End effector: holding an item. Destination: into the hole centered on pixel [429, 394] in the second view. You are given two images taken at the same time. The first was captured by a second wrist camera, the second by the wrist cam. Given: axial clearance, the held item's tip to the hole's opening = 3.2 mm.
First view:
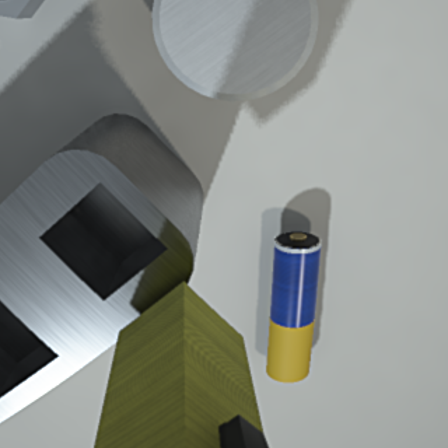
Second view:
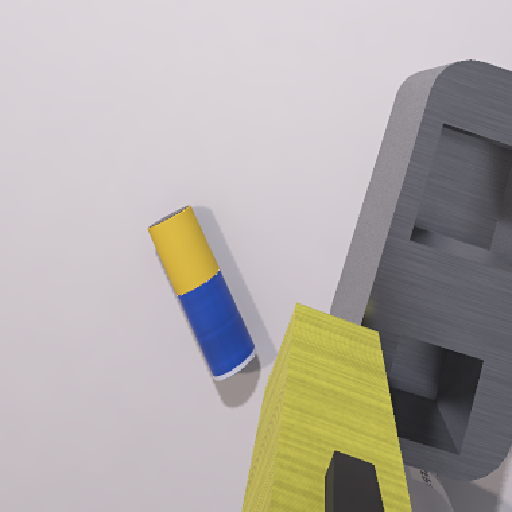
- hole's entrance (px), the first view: (101, 244)
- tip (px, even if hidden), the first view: (181, 334)
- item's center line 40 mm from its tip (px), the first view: (181, 437)
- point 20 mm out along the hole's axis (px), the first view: (80, 280)
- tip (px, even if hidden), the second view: (322, 358)
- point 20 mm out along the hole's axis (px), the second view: (454, 449)
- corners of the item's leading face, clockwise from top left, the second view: (298, 304), (375, 332), (346, 414), (268, 385)
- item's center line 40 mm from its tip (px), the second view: (319, 507)
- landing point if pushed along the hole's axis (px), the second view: (321, 352)
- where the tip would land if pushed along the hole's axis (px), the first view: (182, 327)
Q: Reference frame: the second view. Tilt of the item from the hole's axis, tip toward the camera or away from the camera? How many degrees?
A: toward, 4°
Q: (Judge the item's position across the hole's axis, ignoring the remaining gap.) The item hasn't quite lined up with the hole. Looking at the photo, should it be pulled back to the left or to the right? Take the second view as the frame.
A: It should be pulled back to the right.
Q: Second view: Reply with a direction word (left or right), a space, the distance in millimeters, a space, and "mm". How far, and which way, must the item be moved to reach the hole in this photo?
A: right 22 mm
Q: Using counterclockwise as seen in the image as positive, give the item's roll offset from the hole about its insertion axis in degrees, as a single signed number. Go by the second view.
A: -2
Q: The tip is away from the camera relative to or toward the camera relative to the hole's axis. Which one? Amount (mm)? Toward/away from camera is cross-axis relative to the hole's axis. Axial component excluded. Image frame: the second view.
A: toward, 17 mm
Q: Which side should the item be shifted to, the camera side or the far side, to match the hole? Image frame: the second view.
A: The far side, 17 mm.
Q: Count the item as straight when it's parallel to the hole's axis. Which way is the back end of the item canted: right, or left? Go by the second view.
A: It's canted left.
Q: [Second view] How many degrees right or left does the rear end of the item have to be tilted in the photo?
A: 4° right.
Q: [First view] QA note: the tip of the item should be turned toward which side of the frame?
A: Right
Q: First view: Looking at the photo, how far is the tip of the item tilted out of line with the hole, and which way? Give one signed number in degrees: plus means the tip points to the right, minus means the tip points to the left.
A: -4°
